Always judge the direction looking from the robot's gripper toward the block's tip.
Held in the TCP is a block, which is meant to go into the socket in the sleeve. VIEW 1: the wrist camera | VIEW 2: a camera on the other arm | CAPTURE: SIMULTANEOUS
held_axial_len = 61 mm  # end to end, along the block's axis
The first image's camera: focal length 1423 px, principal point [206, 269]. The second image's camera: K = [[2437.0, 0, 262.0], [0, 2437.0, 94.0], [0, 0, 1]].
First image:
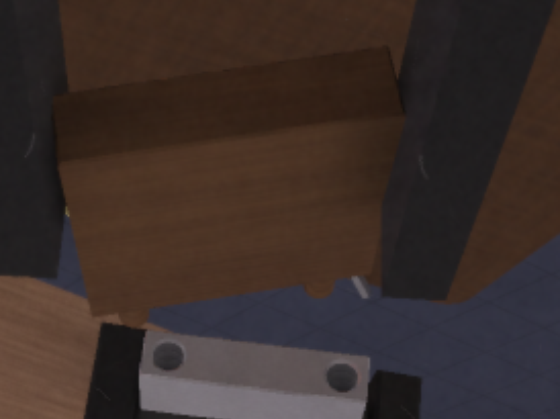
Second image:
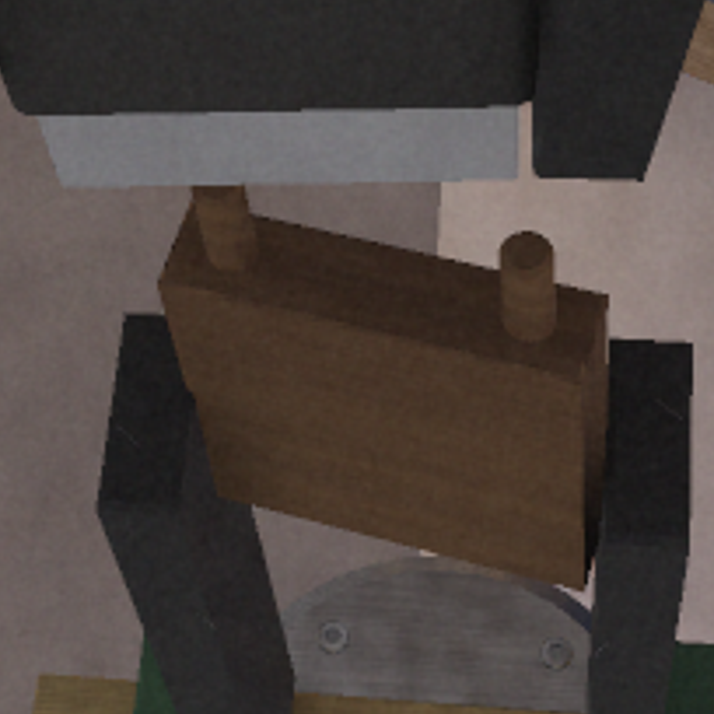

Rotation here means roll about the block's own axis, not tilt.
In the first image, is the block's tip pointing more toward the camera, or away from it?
Away
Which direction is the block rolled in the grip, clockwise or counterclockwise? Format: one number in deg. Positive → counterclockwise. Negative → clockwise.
+12
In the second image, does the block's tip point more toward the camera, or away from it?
Toward
